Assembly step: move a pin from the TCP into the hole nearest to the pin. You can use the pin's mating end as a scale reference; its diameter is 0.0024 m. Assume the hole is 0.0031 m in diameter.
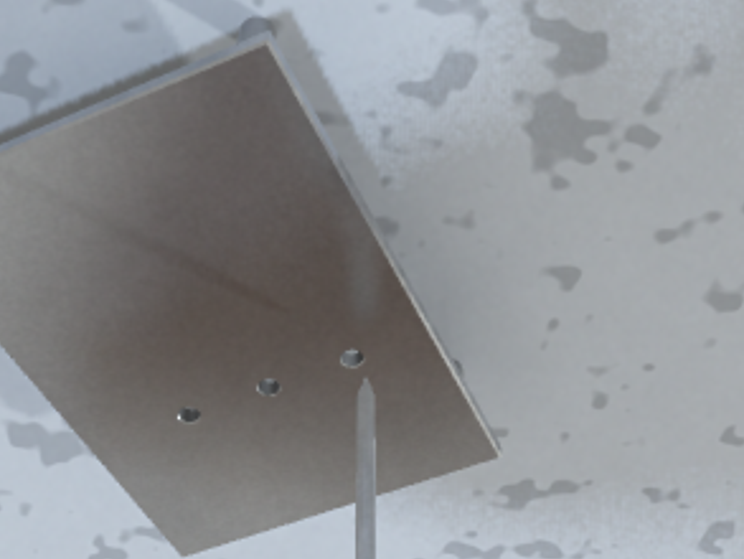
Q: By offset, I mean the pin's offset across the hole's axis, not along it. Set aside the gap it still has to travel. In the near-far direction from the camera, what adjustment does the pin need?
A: Move it farther from the camera.
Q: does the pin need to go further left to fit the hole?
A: yes
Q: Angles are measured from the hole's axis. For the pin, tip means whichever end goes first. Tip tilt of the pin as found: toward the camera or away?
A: As found, the tip is tilted 2° away from the camera.
